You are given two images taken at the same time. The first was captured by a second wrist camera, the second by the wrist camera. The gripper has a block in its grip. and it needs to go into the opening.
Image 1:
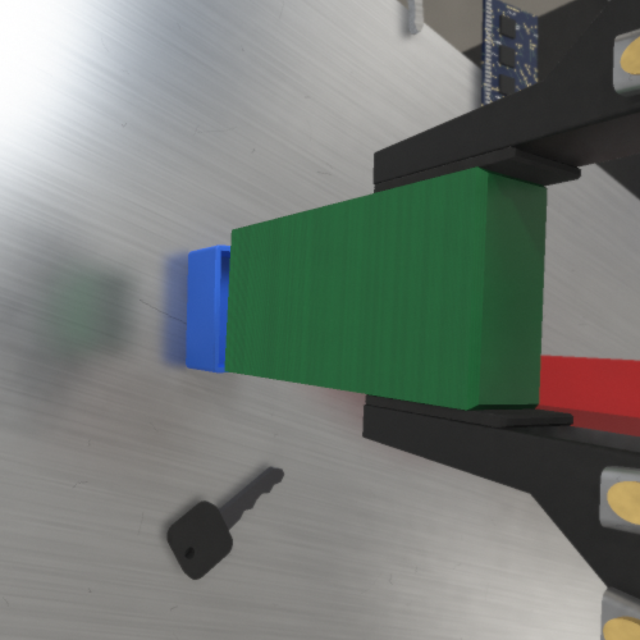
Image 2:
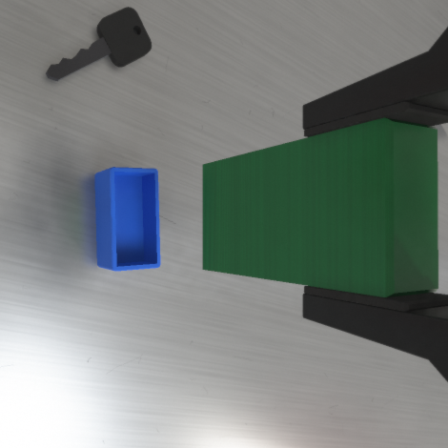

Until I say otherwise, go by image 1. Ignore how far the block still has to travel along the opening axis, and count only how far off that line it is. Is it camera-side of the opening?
Yes.
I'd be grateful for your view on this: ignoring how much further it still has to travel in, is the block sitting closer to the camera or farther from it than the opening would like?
closer
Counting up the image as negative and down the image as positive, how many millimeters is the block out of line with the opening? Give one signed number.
-2 mm
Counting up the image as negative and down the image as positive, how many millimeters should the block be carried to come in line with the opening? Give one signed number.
+2 mm
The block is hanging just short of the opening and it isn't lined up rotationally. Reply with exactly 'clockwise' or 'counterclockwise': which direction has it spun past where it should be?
clockwise
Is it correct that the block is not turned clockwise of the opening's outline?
No
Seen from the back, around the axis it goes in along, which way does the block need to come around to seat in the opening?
Counterclockwise
